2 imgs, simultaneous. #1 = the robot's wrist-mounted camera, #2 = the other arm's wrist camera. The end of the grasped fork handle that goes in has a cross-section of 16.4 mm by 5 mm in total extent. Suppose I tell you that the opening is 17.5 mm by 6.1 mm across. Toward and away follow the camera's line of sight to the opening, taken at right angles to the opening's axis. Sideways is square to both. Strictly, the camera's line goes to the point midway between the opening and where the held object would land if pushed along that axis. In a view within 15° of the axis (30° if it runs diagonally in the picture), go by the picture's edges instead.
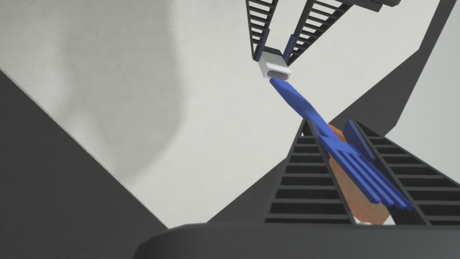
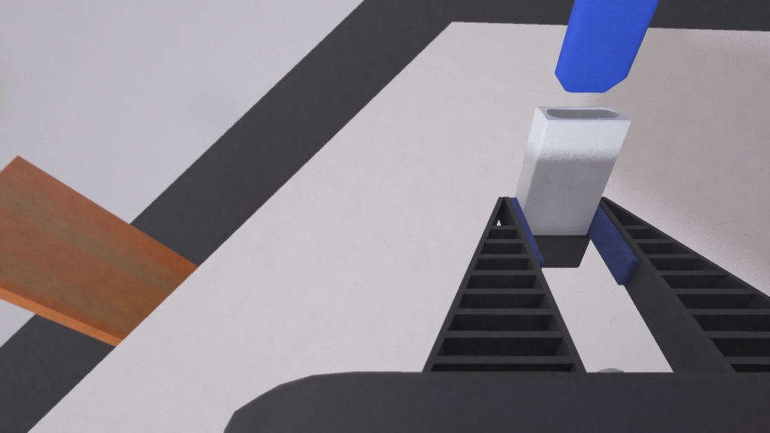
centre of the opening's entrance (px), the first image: [277, 75]
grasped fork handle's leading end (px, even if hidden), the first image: [277, 81]
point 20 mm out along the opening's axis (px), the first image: [283, 87]
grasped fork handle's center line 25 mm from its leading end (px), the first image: [288, 92]
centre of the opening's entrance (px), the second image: [582, 113]
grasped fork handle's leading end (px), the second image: [585, 89]
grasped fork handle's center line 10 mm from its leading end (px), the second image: [599, 49]
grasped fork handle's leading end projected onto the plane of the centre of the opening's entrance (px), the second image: [579, 108]
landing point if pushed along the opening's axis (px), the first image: [276, 78]

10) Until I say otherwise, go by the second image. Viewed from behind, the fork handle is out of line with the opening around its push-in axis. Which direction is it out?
Clockwise

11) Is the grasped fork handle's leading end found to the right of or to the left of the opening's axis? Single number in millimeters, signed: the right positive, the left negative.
-1.1

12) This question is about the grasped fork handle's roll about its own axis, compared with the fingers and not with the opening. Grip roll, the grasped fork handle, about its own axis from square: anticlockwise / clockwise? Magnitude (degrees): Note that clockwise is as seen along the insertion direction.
20.1° clockwise

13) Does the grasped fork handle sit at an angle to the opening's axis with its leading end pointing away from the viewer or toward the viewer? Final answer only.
away

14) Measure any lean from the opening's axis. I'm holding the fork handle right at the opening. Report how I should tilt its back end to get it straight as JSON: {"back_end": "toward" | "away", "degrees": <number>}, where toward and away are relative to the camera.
{"back_end": "away", "degrees": 8.7}

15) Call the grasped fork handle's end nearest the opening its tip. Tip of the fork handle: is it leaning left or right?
Left.

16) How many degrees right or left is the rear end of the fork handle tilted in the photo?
2.1° right.

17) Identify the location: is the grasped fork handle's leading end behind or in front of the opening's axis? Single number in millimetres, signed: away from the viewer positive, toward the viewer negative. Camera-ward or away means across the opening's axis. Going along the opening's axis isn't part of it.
2.2
